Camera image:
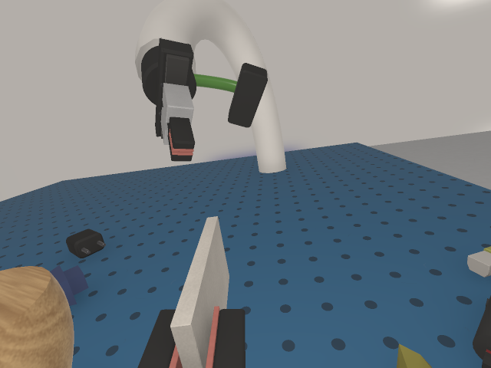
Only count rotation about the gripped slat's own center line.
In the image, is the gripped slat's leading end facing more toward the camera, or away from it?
away
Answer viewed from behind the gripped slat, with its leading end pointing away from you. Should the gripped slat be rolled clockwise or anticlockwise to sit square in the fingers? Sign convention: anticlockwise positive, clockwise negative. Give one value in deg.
-8
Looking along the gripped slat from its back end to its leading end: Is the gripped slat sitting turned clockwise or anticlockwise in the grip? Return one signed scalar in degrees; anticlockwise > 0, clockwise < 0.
8
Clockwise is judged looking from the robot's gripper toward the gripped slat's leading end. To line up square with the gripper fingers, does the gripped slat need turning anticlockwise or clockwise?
clockwise
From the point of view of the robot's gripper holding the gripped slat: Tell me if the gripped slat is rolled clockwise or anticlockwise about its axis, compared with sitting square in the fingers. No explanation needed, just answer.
anticlockwise
